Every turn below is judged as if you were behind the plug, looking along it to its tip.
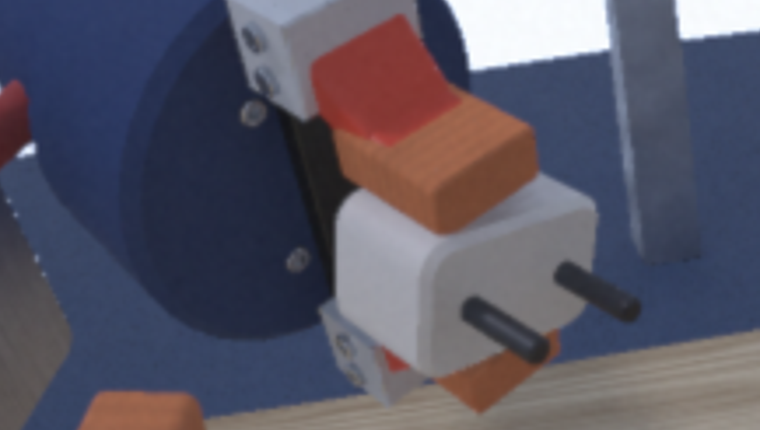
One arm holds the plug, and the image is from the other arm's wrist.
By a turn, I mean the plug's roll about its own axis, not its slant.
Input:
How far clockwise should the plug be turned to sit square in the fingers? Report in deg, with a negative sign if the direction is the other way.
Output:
17
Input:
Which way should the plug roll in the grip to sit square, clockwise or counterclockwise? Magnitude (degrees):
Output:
17° clockwise
